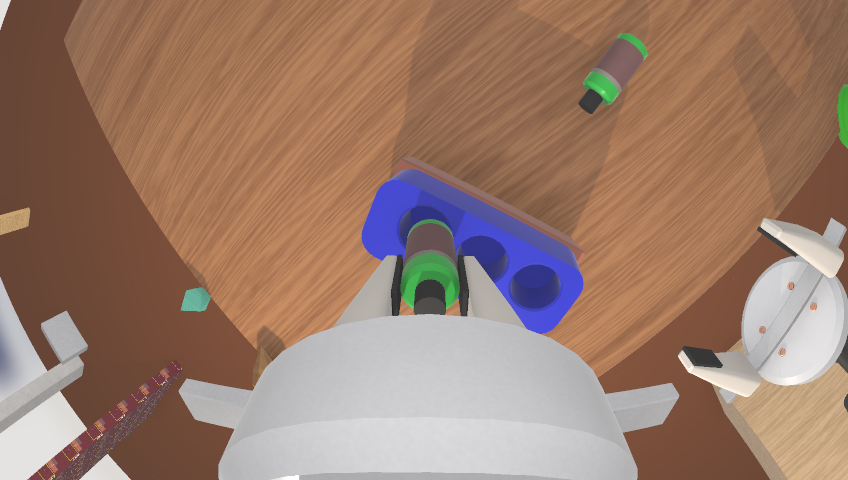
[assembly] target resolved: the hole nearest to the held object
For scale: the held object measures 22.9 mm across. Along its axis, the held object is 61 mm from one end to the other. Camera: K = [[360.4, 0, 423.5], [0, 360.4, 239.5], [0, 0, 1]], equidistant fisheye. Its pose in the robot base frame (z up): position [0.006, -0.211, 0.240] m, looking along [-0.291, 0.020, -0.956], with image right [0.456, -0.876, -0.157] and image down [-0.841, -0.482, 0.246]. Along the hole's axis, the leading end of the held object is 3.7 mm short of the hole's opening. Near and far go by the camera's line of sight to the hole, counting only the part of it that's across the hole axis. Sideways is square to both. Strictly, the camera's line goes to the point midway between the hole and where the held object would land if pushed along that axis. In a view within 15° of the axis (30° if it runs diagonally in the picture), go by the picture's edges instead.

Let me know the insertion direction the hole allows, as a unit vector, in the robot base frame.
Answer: [0.15, 0.01, -0.99]
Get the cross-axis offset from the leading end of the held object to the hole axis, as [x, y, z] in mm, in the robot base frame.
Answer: [-0.2, 4.5, 0.0]
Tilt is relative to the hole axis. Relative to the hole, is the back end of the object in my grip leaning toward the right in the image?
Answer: Yes
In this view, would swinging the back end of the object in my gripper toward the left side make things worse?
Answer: No
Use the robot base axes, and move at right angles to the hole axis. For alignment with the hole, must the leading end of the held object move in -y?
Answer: No
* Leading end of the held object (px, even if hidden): (430, 239)
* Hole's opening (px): (423, 232)
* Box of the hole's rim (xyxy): [398, 207, 449, 256]
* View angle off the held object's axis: 24 degrees
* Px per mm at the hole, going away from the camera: 1.8
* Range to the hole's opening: 18.3 cm
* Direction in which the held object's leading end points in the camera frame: [0.02, -0.42, 0.91]
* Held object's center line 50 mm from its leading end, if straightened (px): (403, 288)
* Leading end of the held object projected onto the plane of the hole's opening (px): (431, 236)
